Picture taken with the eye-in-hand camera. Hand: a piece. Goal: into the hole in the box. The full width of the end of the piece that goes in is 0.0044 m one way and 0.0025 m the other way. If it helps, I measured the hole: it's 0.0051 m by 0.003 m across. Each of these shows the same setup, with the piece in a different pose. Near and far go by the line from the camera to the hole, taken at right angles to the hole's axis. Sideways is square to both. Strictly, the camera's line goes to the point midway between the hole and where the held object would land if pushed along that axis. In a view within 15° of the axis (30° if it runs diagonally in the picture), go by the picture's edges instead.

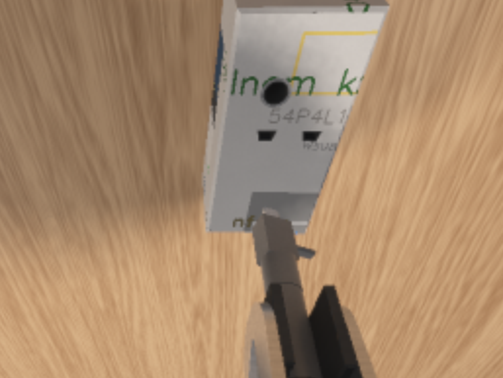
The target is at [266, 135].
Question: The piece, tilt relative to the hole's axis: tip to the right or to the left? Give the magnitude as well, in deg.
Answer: 0.0°

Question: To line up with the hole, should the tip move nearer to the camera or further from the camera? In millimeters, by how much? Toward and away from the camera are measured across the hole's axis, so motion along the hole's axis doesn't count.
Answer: nearer, 8.6 mm

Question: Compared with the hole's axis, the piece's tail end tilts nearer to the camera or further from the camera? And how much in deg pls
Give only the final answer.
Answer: 0.0°

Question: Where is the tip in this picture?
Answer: [268, 211]

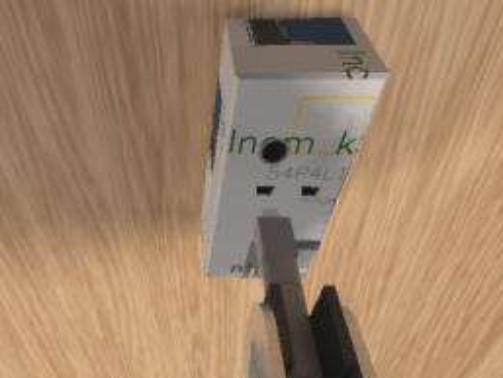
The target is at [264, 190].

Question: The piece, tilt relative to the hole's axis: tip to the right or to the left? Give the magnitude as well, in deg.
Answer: 0.0°

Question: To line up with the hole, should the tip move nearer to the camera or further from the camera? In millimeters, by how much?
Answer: 0.0 mm

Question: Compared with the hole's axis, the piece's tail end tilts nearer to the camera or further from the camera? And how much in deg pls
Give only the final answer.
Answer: 0.0°

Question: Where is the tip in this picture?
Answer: [268, 211]

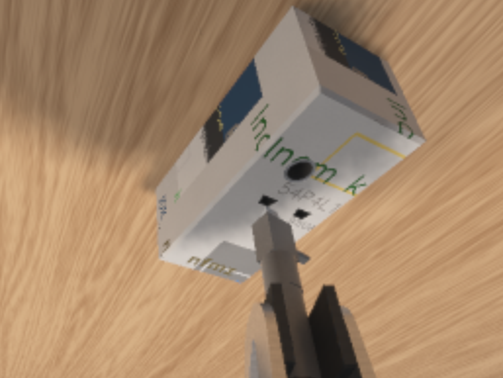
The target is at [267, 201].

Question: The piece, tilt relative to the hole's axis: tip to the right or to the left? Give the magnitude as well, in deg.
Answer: right, 0.5°

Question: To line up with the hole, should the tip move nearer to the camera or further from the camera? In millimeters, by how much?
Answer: further, 1.3 mm

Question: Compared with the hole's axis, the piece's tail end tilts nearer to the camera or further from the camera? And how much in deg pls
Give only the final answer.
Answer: nearer, 8.9°

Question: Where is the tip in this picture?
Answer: [268, 211]

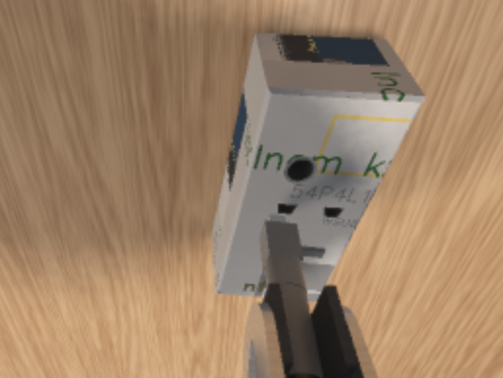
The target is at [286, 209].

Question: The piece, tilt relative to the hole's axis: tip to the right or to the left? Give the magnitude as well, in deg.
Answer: right, 0.8°

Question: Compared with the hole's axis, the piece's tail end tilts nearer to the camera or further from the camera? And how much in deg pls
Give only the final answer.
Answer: nearer, 2.2°

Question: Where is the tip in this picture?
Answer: [275, 217]

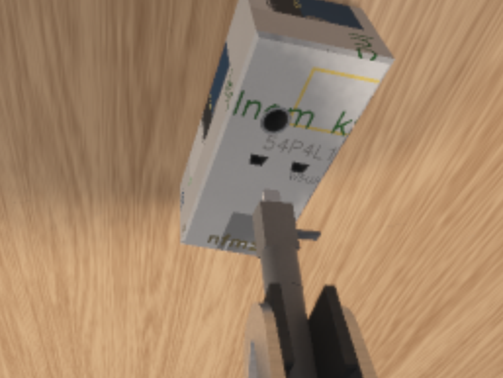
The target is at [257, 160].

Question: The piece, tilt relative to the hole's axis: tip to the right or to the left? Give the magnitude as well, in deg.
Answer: right, 2.3°

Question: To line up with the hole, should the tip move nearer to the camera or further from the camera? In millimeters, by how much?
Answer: further, 3.0 mm

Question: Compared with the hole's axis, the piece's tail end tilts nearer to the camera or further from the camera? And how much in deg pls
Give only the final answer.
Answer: further, 11.2°

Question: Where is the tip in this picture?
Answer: [269, 192]

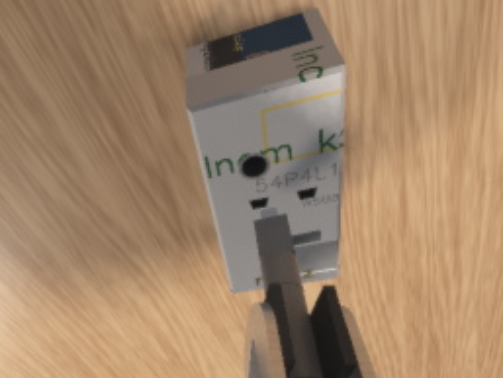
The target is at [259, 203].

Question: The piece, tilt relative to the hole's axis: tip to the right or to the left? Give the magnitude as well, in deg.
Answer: 0.0°

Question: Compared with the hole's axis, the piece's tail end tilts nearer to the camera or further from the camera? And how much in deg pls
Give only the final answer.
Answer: 0.0°

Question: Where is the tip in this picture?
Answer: [268, 211]

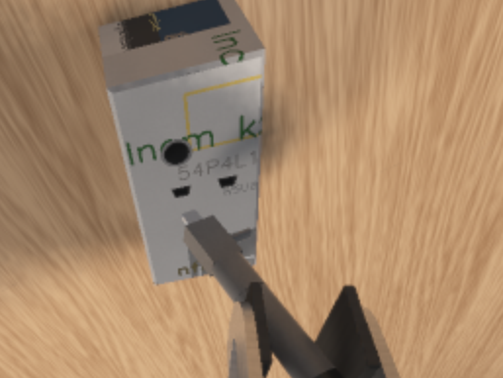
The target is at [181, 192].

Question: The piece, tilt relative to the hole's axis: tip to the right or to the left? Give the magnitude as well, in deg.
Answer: left, 18.8°

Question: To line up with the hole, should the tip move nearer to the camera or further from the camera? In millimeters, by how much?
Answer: nearer, 2.0 mm

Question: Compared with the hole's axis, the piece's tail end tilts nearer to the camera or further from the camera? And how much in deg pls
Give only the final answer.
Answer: further, 8.1°

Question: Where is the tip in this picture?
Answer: [187, 214]

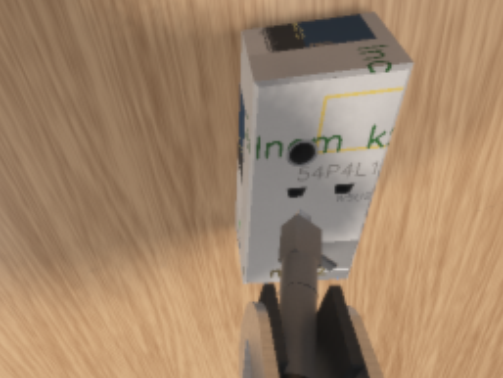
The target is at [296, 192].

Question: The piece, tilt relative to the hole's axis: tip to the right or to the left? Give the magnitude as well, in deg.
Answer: right, 10.4°

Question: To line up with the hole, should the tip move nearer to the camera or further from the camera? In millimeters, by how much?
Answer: nearer, 0.1 mm

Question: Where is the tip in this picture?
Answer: [302, 214]
